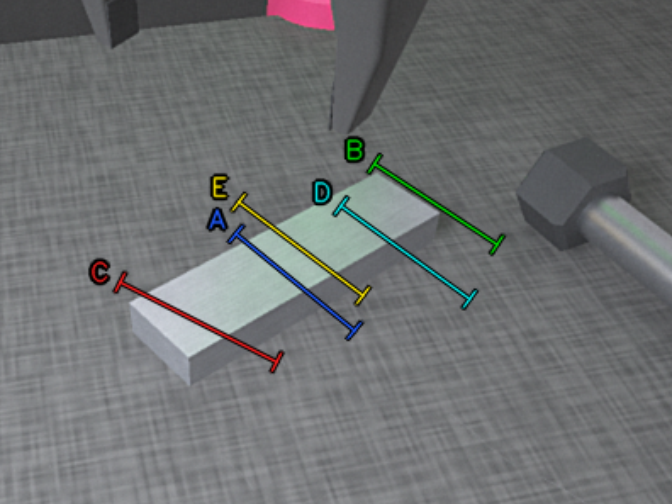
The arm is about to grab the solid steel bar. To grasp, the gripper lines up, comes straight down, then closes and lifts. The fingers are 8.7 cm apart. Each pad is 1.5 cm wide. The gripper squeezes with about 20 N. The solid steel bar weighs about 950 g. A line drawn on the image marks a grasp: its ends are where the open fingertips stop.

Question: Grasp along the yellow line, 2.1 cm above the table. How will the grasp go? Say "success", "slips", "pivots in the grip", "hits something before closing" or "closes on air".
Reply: closes on air
